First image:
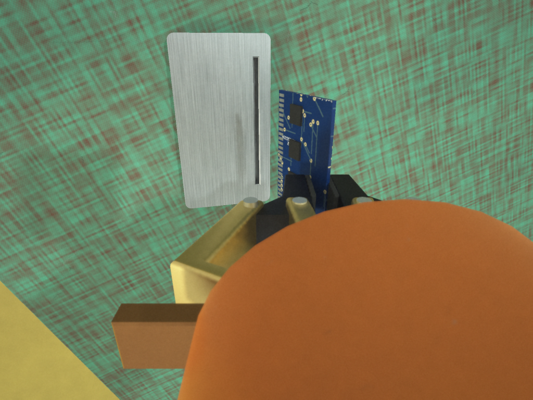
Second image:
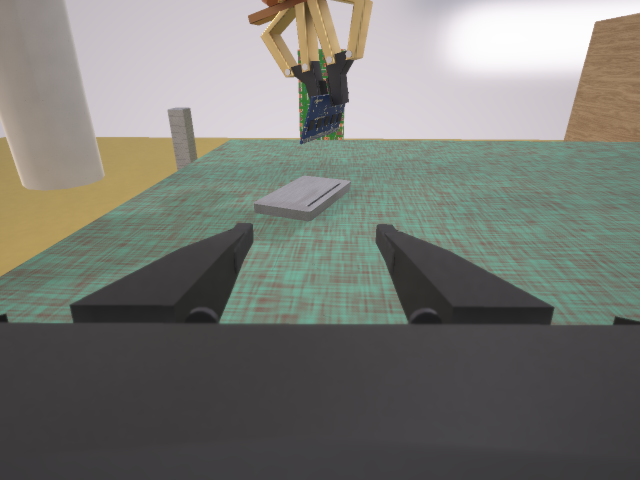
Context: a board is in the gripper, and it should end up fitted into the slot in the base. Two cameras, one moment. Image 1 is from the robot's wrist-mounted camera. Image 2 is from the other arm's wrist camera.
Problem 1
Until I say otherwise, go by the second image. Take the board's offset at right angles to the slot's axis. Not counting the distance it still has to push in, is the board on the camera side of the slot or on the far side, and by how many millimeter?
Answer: On the camera side, 9.0 mm.
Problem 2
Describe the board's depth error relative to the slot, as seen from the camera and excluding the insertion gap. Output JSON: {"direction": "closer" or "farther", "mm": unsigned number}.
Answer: {"direction": "closer", "mm": 9.0}
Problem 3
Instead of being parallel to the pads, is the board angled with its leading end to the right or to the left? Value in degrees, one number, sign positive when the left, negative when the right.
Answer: 30
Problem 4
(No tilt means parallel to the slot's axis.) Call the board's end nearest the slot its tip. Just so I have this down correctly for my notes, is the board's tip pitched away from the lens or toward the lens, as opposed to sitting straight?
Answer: Away
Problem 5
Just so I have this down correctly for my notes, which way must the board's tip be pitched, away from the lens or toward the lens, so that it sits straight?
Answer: Toward
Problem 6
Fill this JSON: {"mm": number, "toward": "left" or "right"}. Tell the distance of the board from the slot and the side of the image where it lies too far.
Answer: {"mm": 4.0, "toward": "left"}
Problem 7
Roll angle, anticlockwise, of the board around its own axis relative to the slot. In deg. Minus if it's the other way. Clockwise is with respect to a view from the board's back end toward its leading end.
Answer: 0
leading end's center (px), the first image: [279, 171]
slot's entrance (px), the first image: [256, 126]
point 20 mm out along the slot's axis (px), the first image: [264, 134]
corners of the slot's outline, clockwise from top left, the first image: [253, 58], [258, 58], [259, 183], [255, 183]
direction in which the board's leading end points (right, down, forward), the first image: [-0.50, -0.37, 0.78]
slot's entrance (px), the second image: [325, 193]
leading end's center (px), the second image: [320, 136]
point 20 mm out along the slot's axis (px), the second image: [325, 171]
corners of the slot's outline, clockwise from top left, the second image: [306, 205], [338, 182], [340, 183], [309, 205]
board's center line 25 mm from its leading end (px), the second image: [329, 105]
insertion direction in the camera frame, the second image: [0.00, 0.91, 0.42]
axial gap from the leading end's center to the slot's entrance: 50.2 mm
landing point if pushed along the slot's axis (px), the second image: [320, 196]
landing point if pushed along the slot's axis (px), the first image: [257, 142]
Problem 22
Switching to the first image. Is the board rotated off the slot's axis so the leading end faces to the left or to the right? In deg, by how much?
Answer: left, 17°
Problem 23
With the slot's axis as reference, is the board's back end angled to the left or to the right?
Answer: right
